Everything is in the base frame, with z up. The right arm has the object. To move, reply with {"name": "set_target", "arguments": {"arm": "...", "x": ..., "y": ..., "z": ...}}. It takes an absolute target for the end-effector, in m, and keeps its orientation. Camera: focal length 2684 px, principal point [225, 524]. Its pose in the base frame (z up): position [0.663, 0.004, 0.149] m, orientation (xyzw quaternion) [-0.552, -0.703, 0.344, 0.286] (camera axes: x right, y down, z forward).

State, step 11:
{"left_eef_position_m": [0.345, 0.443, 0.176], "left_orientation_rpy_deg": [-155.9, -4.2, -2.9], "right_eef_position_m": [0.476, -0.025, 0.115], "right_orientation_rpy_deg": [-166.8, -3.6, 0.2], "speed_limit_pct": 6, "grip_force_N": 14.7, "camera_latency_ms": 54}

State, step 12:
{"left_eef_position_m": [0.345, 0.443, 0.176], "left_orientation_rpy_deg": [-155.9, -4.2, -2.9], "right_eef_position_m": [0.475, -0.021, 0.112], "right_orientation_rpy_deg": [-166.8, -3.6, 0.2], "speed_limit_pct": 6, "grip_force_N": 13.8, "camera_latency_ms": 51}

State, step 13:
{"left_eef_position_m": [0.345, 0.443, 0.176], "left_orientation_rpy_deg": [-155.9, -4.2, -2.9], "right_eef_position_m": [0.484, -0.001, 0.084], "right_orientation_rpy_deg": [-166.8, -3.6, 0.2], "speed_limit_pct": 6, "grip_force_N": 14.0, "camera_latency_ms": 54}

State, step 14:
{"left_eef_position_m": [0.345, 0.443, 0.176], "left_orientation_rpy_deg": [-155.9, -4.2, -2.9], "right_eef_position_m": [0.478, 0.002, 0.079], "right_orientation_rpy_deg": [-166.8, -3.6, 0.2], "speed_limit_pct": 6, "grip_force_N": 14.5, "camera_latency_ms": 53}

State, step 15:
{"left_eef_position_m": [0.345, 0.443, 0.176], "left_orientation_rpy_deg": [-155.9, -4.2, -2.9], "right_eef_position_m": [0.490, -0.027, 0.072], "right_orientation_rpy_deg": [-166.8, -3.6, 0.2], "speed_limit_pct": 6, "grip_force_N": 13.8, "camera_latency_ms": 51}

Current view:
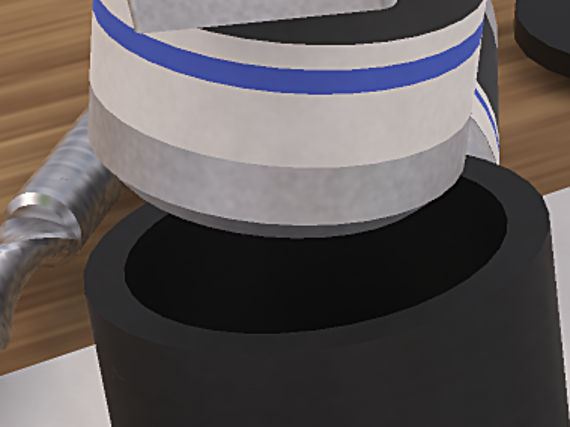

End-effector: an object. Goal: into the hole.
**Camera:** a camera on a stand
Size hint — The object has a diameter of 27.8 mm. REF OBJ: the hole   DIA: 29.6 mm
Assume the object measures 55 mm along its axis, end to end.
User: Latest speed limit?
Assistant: 6%

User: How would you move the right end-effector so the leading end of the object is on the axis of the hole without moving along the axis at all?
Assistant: {"name": "set_target", "arguments": {"arm": "right", "x": 0.486, "y": -0.026, "z": 0.072}}

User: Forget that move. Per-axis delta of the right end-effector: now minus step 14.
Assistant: [0.012, -0.029, -0.007]
